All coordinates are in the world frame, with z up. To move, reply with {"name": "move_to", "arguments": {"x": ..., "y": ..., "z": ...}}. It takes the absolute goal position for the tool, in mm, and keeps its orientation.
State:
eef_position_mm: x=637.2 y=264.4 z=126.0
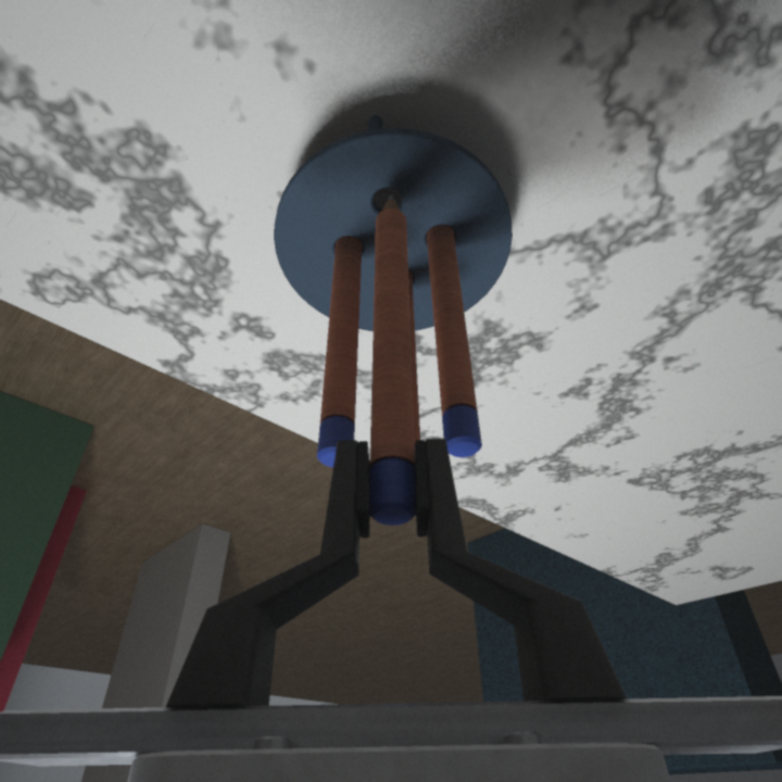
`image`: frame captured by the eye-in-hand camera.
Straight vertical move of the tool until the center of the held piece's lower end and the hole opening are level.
{"name": "move_to", "arguments": {"x": 637.2, "y": 264.4, "z": 124.2}}
